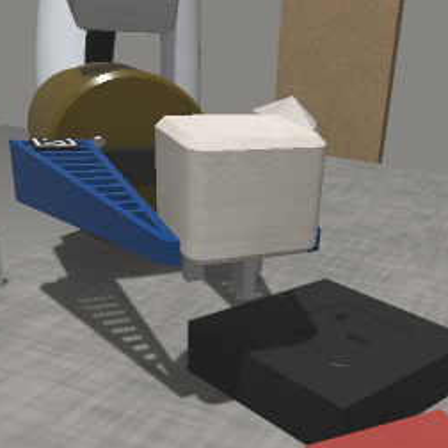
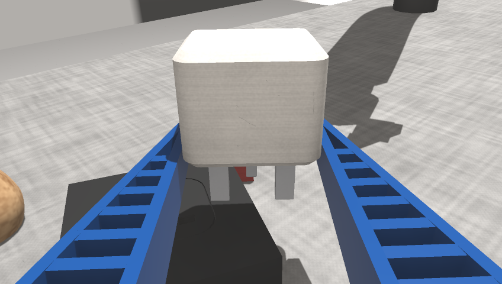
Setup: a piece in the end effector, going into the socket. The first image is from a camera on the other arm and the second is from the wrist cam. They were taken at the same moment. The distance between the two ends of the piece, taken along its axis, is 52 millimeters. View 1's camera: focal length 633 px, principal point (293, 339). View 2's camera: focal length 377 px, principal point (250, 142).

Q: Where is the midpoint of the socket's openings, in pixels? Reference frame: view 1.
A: (342, 332)

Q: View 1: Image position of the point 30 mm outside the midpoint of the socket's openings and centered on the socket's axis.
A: (351, 254)

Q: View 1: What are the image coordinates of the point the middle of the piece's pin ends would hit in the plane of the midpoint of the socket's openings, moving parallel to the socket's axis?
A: (231, 337)

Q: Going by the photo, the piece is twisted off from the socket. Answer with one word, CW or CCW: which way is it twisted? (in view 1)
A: CW

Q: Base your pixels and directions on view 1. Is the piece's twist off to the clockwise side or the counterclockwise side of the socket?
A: clockwise

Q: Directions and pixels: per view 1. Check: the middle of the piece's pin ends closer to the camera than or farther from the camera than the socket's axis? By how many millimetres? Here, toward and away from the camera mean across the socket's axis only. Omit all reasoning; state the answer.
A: Closer, 12 mm

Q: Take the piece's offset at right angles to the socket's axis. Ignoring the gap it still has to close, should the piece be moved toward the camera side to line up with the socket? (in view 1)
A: No

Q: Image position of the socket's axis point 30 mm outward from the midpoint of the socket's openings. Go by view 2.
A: (144, 149)

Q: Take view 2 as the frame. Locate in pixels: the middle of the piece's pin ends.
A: (251, 182)

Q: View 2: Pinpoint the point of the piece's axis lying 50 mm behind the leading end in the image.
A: (250, 46)

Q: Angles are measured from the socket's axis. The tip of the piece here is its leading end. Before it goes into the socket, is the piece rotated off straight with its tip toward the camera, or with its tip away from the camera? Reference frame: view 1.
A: It's rotated with its tip away from the camera.

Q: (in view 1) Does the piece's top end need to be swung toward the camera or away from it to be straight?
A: The top end needs to be swung away from the camera.

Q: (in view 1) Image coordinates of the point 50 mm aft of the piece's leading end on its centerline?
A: (240, 133)

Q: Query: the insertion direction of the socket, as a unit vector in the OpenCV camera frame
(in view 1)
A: [-0.08, 0.89, 0.44]

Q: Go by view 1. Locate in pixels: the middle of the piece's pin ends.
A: (233, 286)

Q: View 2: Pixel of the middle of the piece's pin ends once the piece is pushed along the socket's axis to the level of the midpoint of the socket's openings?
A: (253, 222)

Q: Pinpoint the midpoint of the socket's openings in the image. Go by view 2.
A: (156, 211)

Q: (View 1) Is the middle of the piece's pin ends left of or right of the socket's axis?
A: Left

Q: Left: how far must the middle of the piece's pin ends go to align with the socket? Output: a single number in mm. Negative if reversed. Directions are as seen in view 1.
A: -39

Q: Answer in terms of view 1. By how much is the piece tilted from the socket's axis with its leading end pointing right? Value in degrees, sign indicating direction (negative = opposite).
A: -0.3

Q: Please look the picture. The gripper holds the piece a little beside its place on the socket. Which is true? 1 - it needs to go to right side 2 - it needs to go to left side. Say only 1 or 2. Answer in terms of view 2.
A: 2
